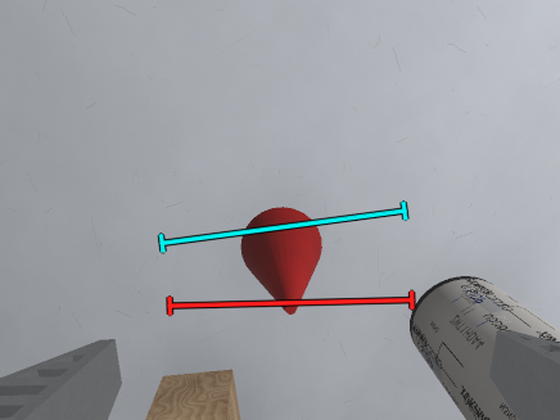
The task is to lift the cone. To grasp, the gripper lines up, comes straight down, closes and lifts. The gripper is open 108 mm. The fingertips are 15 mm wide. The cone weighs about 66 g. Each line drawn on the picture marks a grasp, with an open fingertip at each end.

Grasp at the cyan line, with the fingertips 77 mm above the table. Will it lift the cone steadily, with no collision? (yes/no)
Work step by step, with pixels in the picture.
Open fingertips: (162, 243) and (404, 210)
Way in: clear.
Between the pads: nothing. They close 18 mm to the side of it.
Answer: no
